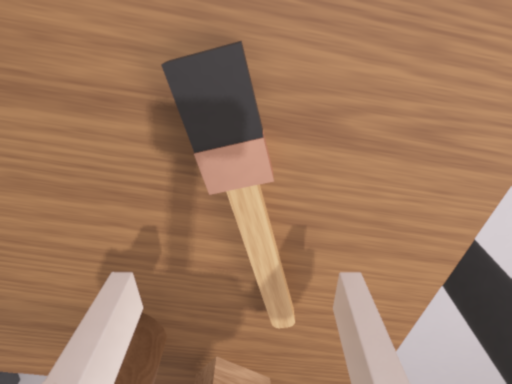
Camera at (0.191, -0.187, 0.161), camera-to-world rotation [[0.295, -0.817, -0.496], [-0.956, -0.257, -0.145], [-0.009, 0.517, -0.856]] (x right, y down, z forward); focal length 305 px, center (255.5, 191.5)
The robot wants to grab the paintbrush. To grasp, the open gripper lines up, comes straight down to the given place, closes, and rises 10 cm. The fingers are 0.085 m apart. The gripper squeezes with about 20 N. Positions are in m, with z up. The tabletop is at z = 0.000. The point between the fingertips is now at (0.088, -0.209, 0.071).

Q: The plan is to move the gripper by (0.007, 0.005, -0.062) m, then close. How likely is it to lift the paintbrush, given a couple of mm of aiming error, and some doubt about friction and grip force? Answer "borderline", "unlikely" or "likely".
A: borderline

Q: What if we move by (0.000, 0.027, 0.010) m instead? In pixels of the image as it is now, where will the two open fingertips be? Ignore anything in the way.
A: (58, 296) and (276, 297)

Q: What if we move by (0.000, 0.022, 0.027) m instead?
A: (45, 341) and (293, 342)

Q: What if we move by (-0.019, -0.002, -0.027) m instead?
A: (156, 275) and (314, 275)

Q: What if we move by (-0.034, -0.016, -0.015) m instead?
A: (172, 316) and (330, 316)
